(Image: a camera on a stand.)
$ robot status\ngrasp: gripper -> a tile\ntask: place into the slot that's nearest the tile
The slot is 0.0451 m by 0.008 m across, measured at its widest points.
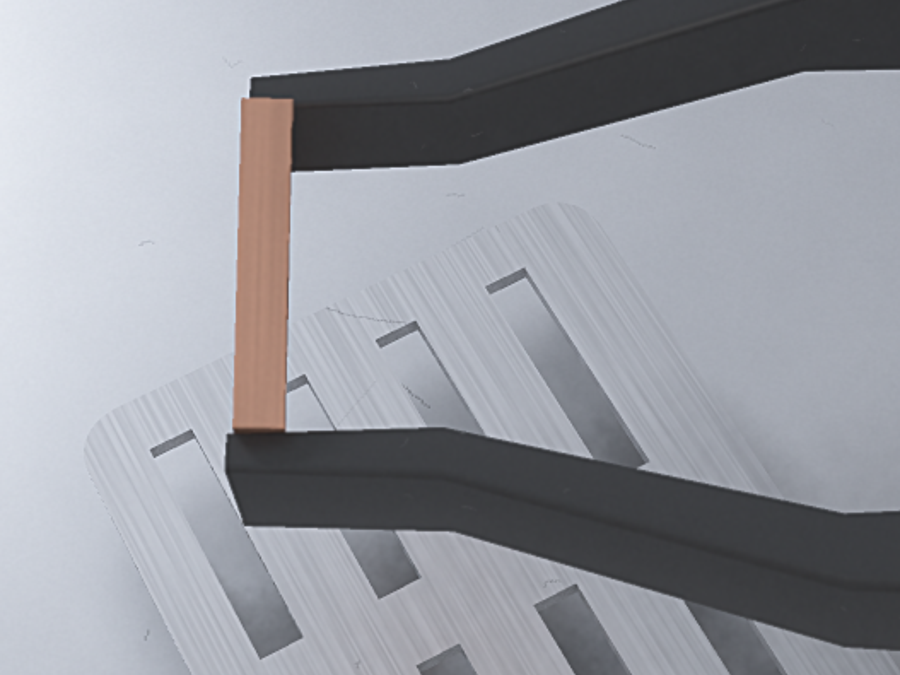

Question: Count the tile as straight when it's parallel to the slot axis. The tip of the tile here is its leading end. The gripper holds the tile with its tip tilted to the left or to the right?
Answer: The tip is tilted to the left.
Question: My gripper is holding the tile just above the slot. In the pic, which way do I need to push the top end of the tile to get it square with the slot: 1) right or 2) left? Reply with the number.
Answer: 2
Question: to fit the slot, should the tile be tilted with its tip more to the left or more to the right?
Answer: right
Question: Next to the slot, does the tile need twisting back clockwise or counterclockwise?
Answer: counterclockwise
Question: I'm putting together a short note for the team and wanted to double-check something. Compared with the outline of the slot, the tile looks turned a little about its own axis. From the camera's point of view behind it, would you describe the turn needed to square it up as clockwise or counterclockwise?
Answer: Counterclockwise
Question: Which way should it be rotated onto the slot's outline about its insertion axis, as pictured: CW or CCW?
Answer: CCW
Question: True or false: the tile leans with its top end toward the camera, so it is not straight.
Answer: True
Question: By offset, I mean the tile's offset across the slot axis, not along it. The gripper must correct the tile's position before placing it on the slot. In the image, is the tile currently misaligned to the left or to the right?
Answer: To the left
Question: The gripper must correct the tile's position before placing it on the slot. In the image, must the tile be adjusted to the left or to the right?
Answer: To the right
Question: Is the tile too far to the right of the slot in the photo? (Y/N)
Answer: N
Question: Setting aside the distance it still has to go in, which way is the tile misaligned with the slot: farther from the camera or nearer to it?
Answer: Nearer
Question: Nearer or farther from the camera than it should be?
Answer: nearer
